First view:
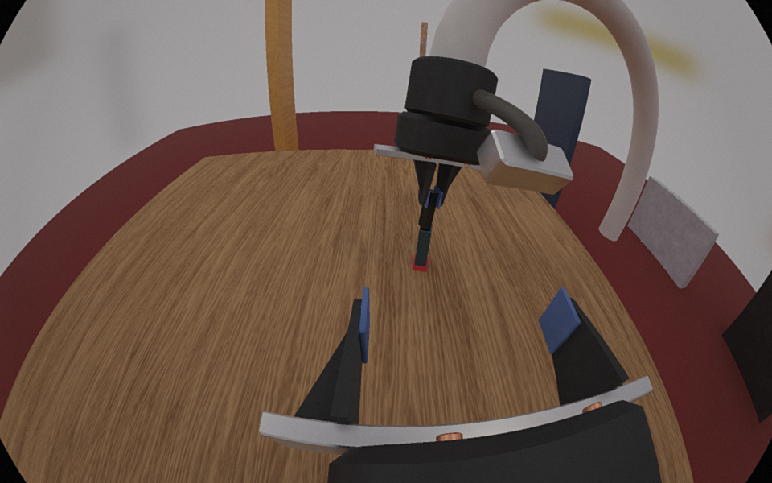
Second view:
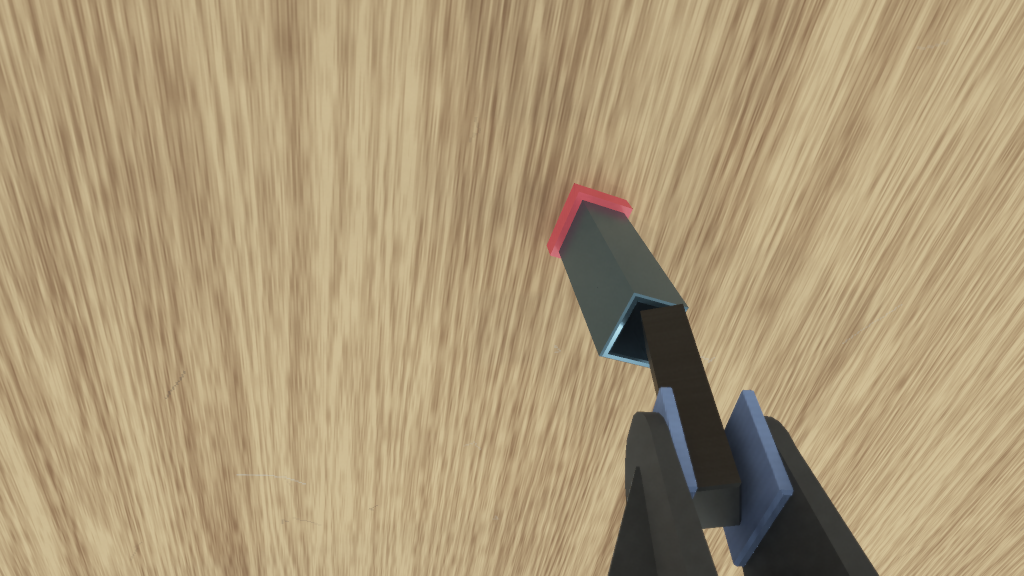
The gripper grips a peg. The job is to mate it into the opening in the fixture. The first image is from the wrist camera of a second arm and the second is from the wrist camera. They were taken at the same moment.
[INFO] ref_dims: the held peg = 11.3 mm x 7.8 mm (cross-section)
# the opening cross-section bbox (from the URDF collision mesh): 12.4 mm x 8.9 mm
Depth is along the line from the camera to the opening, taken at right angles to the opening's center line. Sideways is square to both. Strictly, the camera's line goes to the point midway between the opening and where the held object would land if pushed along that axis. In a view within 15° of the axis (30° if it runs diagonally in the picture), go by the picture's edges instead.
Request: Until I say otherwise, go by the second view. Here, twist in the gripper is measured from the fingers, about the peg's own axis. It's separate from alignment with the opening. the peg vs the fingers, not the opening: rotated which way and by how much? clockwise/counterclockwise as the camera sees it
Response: counterclockwise, 16°
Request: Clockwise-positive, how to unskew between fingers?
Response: +16°
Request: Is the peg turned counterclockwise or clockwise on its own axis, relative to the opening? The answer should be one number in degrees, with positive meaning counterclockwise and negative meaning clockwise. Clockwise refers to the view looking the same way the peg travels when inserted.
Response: 35
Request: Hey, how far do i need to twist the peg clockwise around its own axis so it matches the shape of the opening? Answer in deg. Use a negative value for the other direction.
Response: 35
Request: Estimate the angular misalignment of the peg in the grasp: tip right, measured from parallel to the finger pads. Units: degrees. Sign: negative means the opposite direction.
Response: 0
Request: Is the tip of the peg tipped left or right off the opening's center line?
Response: right
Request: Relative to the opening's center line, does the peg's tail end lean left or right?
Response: left
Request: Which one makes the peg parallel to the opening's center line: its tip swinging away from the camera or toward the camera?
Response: away
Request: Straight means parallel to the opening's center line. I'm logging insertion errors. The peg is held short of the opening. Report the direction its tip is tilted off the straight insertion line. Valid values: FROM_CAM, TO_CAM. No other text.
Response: TO_CAM
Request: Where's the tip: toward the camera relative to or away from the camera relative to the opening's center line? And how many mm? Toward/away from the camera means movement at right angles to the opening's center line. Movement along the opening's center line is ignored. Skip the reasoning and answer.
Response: 1 mm toward
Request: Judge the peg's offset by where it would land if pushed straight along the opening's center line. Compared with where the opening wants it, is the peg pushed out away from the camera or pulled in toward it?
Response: Pulled in
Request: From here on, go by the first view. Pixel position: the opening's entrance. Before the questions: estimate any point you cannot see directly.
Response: (426, 226)
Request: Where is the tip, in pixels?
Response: (424, 226)
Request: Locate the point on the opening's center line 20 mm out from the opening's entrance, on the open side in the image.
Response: (428, 209)
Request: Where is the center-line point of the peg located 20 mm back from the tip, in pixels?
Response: (428, 207)
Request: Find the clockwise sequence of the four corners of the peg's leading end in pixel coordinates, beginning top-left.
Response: (418, 224), (424, 224), (430, 229), (423, 229)
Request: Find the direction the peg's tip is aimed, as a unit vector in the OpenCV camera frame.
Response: [-0.14, 0.87, 0.47]
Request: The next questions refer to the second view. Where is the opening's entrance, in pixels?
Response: (643, 333)
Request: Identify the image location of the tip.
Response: (663, 327)
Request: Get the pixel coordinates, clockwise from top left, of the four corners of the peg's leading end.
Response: (639, 309), (682, 302), (686, 344), (646, 350)
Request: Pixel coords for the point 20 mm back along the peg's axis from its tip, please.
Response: (686, 412)
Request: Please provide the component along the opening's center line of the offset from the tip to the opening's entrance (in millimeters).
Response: 2
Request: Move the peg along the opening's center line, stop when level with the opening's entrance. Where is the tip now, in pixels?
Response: (659, 320)
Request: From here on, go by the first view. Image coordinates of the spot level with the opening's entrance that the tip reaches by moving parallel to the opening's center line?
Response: (424, 228)
